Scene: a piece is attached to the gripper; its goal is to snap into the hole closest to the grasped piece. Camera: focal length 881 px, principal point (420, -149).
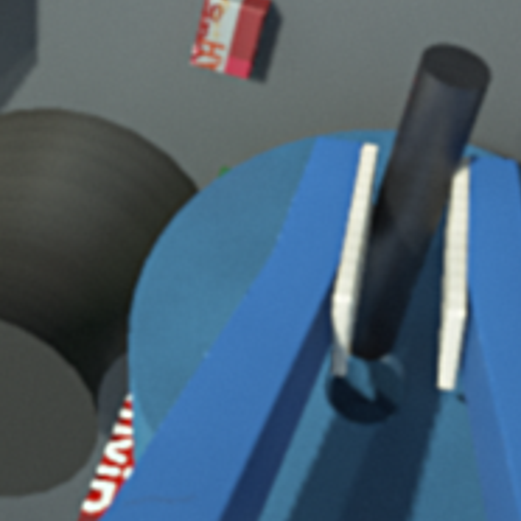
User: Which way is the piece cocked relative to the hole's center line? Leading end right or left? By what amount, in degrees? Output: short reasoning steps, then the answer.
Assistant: Leading end at (365, 331)
50 mm back along its center line: (436, 123)
If it were straight, that would be at (385, 111)
The difference has a component of 52.6 px right
At about 5.97 px/mm, that's 52.6 / 5.97 = 8.8 mm
Its rear end leans asin(8.8 / 50) = 10° that way, so its leading end points left
Final answer: left, 10°
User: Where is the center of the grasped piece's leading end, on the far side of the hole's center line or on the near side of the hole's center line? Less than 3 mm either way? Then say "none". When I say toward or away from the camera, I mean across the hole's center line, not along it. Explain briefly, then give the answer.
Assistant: Leading end at (365, 331), hole at (366, 385)
Gap along the axis ≈ 3.4 mm
Pushed straight in, it lands at (364, 345)
Its miss has a component of 39.6 px to the far side
Scale that way ≈ 4.88 px/mm
Offset = 39.6 / 4.88 = 8.1 mm
Final answer: far side
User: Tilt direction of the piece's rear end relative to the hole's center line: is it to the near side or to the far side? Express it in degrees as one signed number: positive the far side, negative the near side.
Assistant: -1
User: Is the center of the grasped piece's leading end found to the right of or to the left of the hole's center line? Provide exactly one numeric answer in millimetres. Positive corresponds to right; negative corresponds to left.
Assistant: -1.2
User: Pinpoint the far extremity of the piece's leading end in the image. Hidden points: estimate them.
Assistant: (367, 305)
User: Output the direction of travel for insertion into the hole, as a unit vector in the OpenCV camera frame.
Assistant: [-0.09, 0.93, 0.35]
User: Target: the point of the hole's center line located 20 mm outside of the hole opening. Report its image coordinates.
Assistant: (374, 301)
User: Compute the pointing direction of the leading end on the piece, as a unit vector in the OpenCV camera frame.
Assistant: [-0.26, 0.89, 0.36]
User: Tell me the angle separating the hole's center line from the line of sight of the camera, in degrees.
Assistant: 38°
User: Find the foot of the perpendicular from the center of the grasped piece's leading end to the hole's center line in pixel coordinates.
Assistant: (367, 371)
